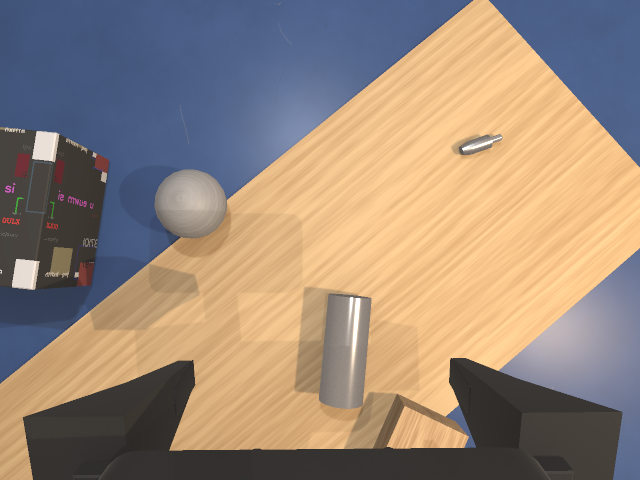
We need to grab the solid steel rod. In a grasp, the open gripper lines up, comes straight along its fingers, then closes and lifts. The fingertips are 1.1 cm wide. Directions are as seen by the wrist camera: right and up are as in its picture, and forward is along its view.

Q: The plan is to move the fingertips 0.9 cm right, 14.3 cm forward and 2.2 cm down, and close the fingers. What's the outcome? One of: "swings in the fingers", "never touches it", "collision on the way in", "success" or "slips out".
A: success

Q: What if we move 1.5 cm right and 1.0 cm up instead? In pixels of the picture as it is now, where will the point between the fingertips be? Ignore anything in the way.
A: (356, 347)

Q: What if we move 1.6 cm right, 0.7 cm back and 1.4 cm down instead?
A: (361, 412)
